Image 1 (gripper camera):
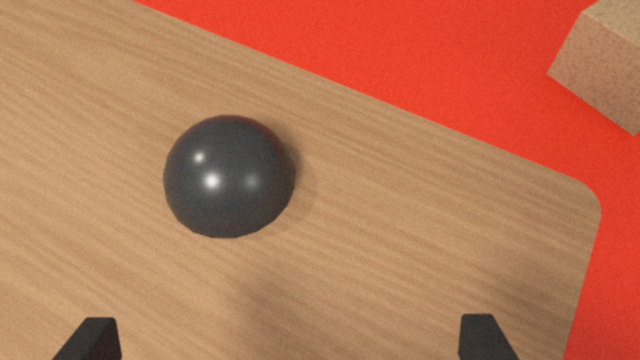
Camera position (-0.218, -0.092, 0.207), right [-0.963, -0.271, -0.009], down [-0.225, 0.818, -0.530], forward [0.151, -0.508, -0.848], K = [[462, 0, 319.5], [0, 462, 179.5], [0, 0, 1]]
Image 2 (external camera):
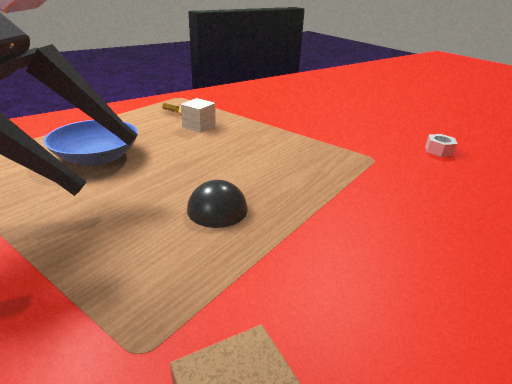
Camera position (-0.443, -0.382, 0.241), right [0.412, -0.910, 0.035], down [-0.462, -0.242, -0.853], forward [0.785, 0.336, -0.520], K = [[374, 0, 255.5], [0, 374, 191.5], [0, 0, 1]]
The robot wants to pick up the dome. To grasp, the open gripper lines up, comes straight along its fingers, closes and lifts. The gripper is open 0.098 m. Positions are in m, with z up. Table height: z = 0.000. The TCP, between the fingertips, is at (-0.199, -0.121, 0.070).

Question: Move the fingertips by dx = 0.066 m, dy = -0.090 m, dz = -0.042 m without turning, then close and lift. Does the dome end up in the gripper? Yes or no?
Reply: No

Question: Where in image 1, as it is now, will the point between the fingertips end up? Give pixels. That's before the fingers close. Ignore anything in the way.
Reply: (222, 137)

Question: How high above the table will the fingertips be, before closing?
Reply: 0.028 m

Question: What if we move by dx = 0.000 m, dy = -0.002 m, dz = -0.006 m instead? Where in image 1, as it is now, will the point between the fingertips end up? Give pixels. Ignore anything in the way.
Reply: (292, 333)

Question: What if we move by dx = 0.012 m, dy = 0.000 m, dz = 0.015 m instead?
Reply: (242, 310)
